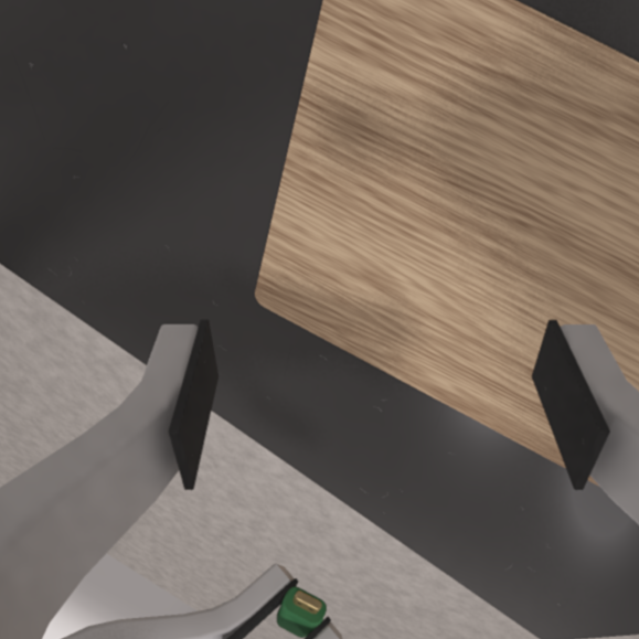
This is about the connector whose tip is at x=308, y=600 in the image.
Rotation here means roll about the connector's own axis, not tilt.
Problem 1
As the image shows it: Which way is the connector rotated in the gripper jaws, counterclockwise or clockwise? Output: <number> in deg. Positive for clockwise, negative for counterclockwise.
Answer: -22
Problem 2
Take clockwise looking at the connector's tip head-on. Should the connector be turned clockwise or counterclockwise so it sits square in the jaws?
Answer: Clockwise
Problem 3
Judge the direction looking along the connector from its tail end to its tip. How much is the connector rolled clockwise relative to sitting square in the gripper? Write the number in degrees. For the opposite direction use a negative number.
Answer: 22
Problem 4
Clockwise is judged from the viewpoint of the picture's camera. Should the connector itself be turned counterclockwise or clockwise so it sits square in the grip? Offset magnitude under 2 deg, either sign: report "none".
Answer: Clockwise
